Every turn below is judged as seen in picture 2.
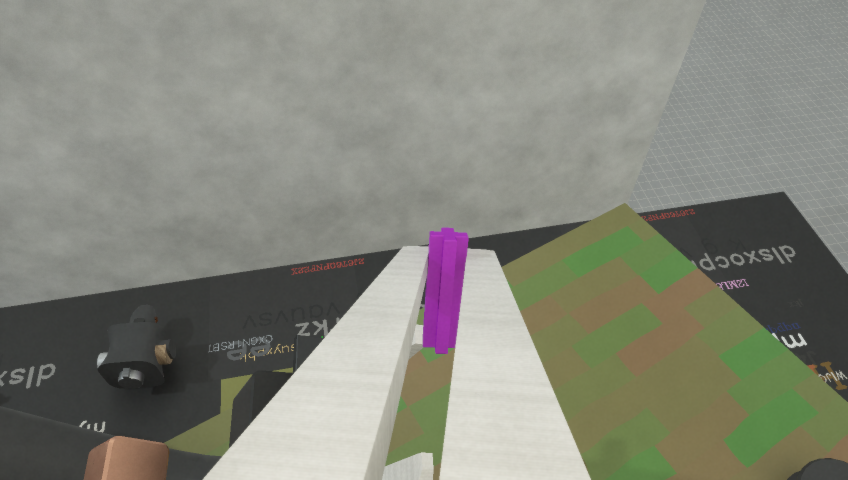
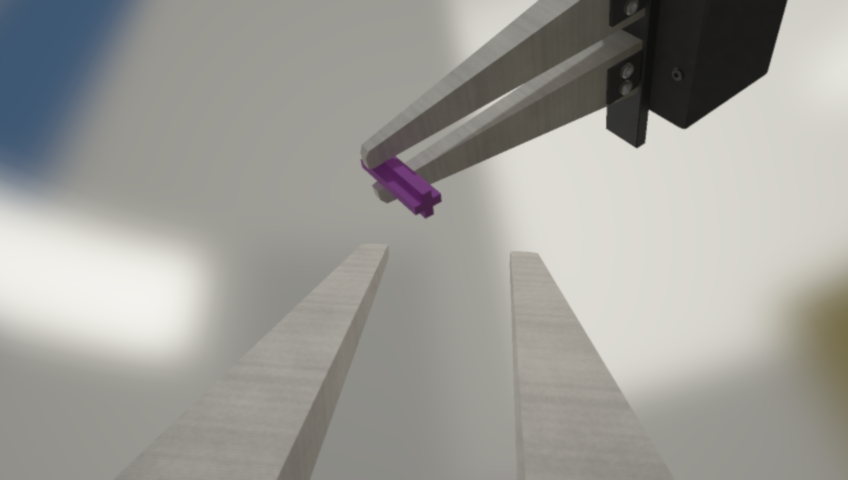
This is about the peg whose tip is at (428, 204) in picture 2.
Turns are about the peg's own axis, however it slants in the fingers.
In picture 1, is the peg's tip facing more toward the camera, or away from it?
Away
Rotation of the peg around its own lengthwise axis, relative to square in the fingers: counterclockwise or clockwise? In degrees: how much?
8.6 deg clockwise
